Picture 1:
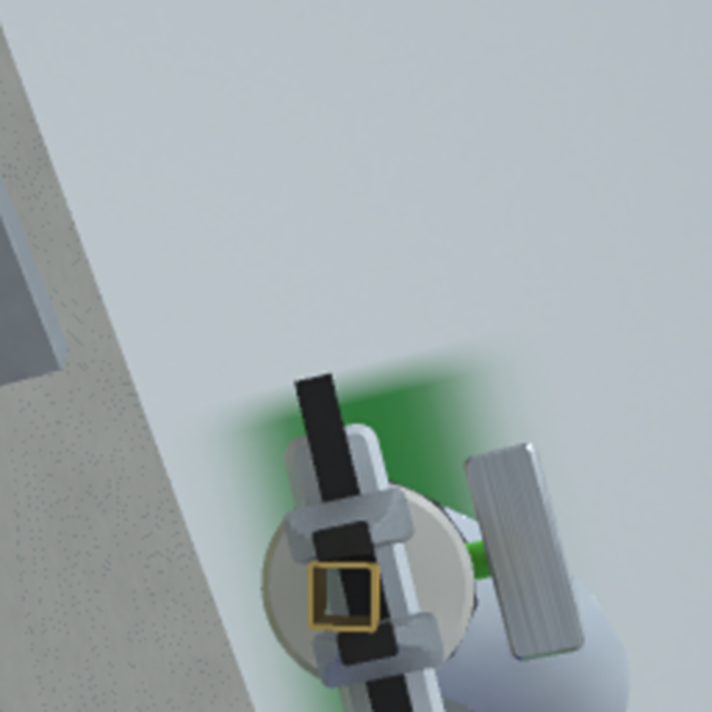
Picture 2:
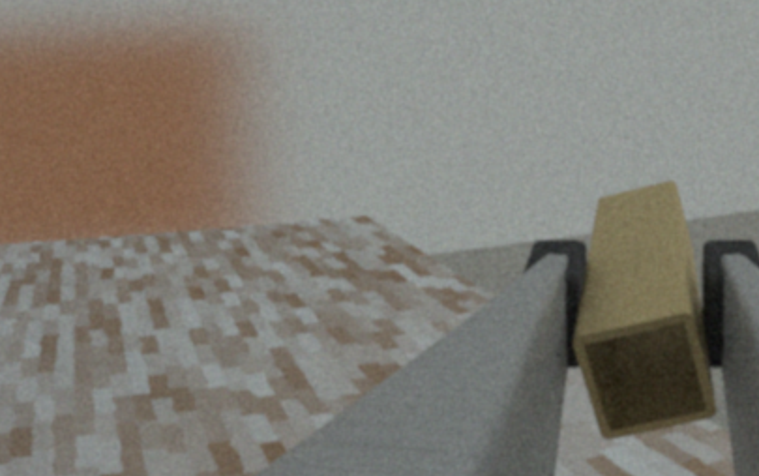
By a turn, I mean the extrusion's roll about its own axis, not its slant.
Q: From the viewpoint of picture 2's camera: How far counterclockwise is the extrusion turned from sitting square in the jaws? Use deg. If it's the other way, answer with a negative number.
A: 14
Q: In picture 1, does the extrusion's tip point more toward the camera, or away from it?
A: Toward
